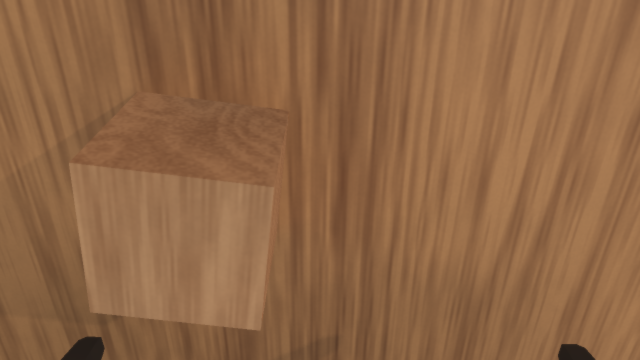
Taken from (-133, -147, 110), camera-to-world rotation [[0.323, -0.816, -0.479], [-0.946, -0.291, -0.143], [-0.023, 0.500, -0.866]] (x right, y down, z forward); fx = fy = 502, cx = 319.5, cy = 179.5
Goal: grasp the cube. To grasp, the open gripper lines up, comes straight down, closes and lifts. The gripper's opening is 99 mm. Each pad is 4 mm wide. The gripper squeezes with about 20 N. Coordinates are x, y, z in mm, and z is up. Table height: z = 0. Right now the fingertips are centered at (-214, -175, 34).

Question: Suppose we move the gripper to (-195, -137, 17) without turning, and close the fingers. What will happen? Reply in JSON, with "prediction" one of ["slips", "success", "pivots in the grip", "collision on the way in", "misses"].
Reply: {"prediction": "success"}

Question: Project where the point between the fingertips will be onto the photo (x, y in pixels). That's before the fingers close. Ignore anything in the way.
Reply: (190, 185)

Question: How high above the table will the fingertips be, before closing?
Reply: 17 mm

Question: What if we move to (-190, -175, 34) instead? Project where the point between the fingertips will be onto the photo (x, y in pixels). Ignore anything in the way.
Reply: (371, 262)
